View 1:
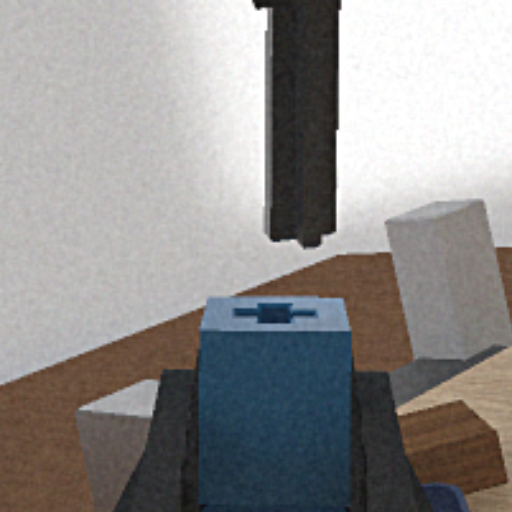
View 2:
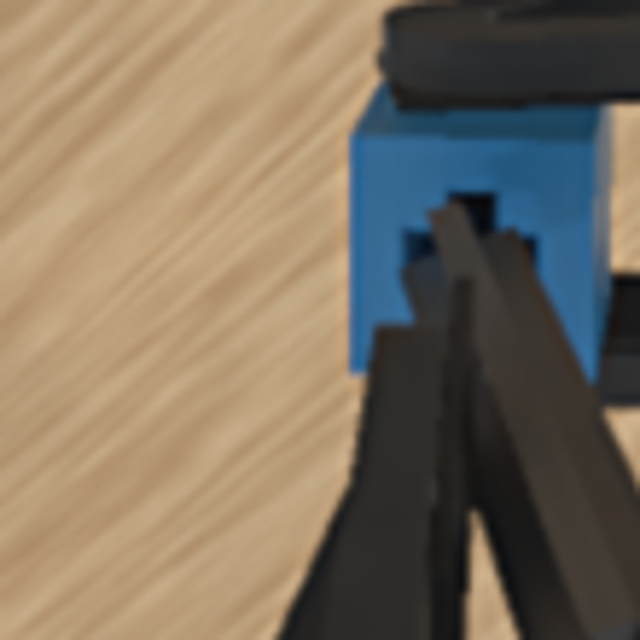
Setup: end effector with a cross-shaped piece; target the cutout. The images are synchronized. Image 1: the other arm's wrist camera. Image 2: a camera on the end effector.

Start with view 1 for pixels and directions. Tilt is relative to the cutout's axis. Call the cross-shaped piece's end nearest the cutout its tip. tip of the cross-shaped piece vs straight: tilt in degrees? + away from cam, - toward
+13°
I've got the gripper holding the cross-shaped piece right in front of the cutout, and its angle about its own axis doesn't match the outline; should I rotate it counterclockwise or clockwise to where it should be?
Rotate it 18° clockwise.
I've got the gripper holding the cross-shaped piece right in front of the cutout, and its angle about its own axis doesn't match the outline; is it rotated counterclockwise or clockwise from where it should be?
It's rotated 18° counterclockwise from where it should be.
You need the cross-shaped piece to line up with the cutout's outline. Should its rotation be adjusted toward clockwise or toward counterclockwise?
It should be adjusted toward clockwise.
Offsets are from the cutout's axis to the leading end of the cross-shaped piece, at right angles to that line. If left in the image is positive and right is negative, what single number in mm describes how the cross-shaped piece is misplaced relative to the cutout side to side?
-3.0 mm
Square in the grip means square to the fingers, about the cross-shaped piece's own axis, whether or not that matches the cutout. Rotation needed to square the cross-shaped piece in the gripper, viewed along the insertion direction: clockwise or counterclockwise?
Clockwise
